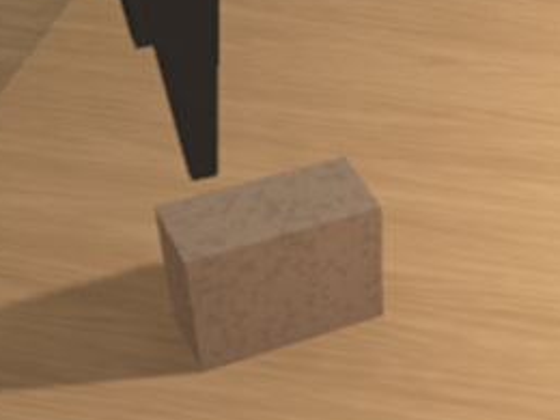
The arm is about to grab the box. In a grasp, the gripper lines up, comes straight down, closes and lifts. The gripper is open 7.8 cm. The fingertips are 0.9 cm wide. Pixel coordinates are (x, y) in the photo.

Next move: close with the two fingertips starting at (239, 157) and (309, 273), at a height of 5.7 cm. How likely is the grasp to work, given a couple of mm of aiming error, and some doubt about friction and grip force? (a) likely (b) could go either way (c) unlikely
b
